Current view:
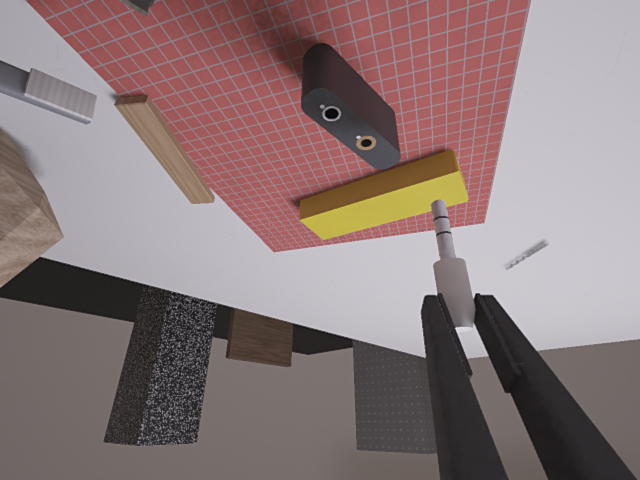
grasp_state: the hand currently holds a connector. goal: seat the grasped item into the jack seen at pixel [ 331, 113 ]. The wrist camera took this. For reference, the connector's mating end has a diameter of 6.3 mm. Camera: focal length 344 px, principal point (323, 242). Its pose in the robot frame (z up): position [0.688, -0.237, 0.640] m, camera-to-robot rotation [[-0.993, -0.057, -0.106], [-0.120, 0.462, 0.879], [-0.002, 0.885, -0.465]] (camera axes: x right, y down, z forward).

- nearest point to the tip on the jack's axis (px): (332, 184)
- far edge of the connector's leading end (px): (437, 205)
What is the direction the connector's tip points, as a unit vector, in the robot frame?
[0.00, 0.00, -1.00]
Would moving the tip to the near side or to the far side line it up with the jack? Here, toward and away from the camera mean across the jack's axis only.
near side
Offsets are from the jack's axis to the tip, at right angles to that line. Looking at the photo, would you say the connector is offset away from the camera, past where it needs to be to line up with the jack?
Yes
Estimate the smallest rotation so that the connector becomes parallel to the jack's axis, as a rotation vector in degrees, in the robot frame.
[0, 0, 0]
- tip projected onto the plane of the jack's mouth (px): (425, 134)
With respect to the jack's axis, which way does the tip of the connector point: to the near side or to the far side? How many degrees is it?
0.0 deg
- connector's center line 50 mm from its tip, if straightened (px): (457, 312)
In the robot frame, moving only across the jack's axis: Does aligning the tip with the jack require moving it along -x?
no
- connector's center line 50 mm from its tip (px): (457, 312)
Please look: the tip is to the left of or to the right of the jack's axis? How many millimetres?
right, 43.2 mm
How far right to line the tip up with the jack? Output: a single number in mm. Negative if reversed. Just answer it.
-43.2
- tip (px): (437, 202)
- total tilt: 0.0 deg
